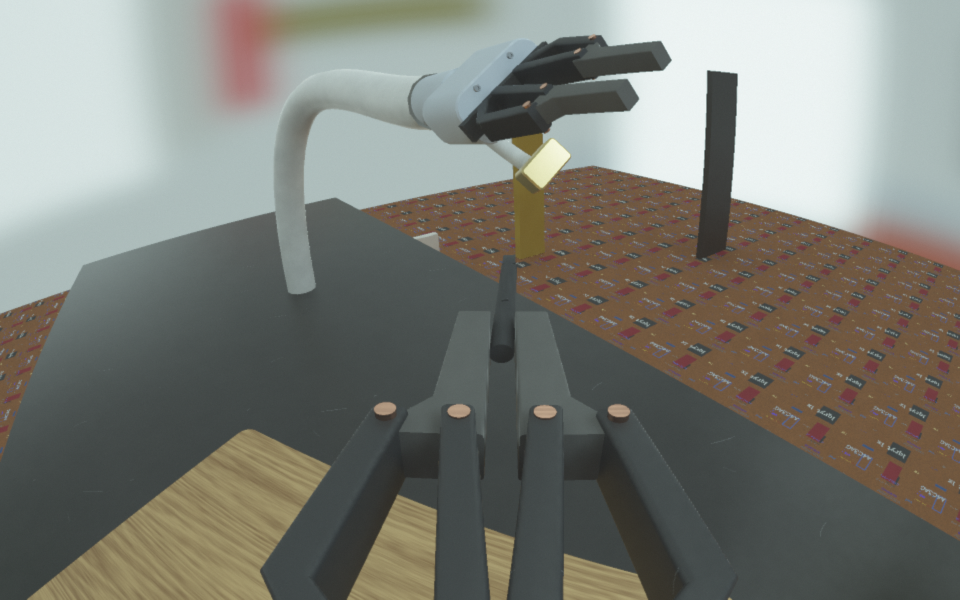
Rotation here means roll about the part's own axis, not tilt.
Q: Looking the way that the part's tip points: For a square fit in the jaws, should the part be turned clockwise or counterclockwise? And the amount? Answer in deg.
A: 4° clockwise
